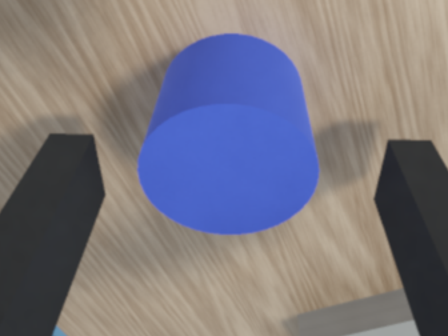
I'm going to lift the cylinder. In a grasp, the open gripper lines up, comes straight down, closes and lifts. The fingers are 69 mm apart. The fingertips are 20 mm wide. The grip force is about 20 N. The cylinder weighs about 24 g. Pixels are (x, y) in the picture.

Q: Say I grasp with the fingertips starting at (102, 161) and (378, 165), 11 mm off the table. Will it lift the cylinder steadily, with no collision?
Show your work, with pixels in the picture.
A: Way in: clear.
The fingers overlap it by 16 mm from their tips.
Width at the pads: 35 mm
Once gripped, the pads press on it about 10° from head-on.
Weight: about 24 g
Center of mass: (230, 130), 11 mm horizontally from the middle of where it's gripped
The pads can hold that.
Answer: Yes.
